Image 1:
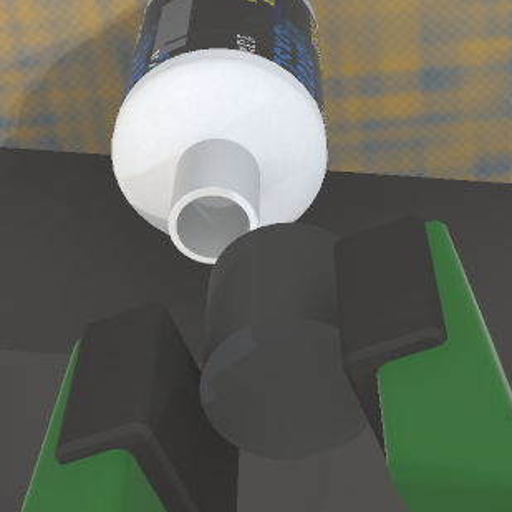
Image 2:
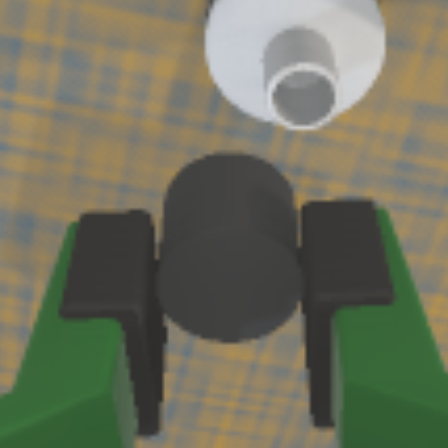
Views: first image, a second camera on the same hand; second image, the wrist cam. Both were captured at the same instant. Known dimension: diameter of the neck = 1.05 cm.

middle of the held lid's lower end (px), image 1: (289, 289)
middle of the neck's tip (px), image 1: (213, 227)
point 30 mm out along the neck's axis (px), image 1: (198, 395)
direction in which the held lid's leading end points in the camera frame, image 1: [0.00, -0.47, 0.88]
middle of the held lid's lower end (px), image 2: (229, 207)
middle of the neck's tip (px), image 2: (303, 98)
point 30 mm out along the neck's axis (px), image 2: (321, 224)
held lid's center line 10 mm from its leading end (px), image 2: (229, 257)
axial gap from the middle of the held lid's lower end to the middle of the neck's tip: 22 mm
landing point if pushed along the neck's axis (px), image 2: (229, 119)
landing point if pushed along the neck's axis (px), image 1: (287, 179)

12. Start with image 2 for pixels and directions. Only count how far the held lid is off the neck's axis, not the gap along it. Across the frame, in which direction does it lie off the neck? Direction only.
left

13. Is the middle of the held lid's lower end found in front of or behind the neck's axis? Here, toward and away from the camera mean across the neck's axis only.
behind

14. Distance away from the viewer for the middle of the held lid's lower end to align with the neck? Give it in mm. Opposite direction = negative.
-3
